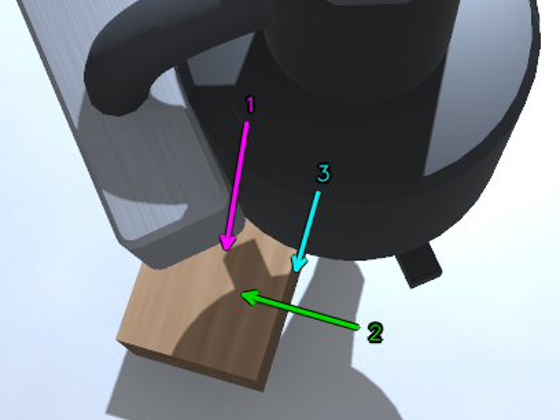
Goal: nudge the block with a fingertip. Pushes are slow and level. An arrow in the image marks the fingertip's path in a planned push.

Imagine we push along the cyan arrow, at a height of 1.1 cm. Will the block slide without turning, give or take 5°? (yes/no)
no
